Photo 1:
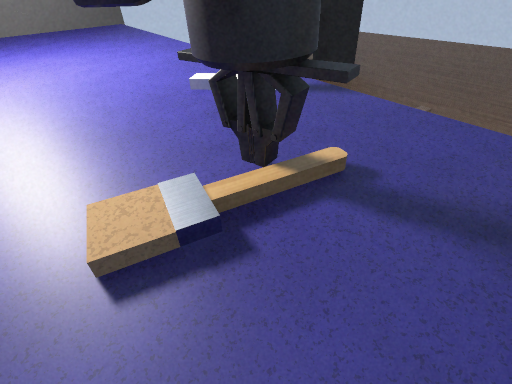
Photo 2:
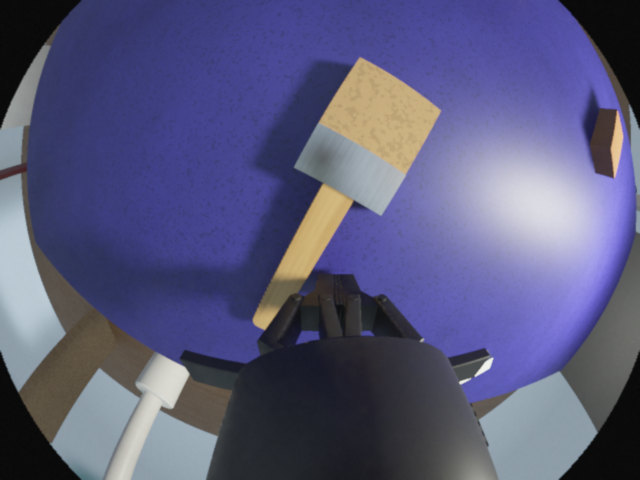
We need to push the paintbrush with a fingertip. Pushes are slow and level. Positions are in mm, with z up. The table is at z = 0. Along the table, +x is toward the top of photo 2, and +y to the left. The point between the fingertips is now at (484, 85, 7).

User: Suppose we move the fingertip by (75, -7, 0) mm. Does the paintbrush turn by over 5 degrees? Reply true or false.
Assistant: false
